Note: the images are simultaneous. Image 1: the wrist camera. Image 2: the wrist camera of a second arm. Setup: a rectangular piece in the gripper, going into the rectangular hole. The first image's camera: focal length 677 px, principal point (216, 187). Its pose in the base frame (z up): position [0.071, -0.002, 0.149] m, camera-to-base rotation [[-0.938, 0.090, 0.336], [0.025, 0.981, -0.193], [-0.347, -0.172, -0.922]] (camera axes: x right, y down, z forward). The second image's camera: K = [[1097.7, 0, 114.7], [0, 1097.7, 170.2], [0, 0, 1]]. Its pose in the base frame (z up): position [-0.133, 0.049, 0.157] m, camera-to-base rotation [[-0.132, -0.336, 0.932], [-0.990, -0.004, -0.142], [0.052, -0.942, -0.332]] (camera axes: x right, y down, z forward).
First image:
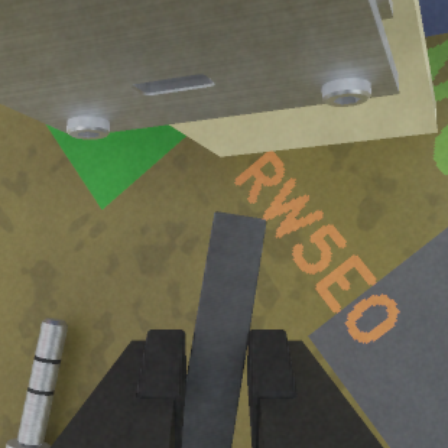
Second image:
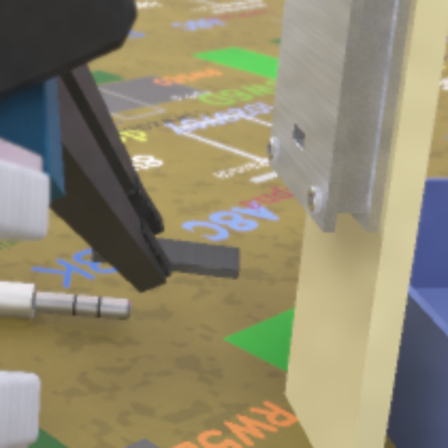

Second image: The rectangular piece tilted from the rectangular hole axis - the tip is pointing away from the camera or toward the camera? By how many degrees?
toward, 8°
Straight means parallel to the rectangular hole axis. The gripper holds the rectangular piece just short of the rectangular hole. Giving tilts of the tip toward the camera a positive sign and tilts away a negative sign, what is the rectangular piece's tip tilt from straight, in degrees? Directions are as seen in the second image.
+8°
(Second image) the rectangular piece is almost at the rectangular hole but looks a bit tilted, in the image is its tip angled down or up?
its tip is angled down.
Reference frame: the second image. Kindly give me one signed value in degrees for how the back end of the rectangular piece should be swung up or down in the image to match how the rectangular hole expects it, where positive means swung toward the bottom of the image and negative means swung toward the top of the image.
+7°
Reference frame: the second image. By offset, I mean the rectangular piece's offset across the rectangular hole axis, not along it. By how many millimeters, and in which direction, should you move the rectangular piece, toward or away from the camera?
15.3 mm toward the camera
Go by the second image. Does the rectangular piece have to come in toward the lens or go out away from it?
in
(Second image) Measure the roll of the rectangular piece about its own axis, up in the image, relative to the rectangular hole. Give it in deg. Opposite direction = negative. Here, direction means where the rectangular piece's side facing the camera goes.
-20
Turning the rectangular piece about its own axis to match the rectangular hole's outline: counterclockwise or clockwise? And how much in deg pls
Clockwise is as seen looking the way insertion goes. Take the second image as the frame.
counterclockwise, 20°
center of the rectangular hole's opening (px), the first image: (172, 85)
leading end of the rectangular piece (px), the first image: (240, 216)
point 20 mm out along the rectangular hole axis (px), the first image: (175, 262)
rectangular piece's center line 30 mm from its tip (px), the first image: (208, 412)
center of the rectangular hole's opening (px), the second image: (298, 136)
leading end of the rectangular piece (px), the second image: (238, 263)
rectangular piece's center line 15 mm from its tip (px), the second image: (177, 255)
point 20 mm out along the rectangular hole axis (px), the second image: (213, 135)
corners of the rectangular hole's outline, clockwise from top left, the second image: (293, 123), (304, 134), (302, 150), (292, 138)
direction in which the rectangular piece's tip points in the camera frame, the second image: [0.99, 0.12, -0.01]
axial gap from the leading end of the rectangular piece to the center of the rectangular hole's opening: 10.2 mm
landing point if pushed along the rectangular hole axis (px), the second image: (279, 263)
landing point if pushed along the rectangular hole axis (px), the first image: (238, 153)
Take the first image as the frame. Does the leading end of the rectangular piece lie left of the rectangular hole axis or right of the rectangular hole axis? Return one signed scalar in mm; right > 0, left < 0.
8.5
